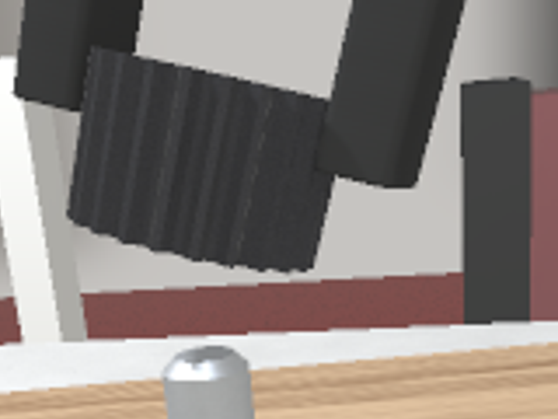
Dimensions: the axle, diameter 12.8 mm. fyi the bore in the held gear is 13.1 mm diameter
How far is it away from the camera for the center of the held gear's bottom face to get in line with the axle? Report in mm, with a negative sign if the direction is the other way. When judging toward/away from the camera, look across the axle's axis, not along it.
-2.8
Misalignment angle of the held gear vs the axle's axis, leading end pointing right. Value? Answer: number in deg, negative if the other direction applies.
-18
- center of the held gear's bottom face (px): [191, 239]
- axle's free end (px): [203, 354]
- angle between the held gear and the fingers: 0 degrees
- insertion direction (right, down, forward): [0.10, 0.93, 0.35]
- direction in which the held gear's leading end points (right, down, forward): [-0.21, 0.92, 0.33]
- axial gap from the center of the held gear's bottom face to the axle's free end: 16.1 mm
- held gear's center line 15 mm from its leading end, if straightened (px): [179, 128]
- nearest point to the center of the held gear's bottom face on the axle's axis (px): [191, 242]
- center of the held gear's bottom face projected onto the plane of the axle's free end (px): [204, 349]
